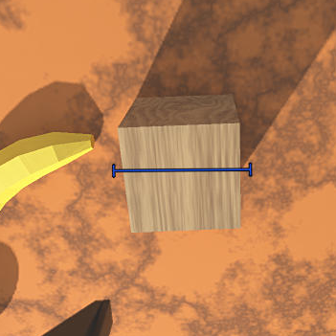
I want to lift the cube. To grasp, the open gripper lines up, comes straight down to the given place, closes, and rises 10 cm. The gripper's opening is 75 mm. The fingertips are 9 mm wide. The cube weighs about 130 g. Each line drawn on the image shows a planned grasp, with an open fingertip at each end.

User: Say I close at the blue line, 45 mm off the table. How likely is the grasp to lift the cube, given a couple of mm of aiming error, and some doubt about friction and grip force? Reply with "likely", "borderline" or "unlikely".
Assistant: likely
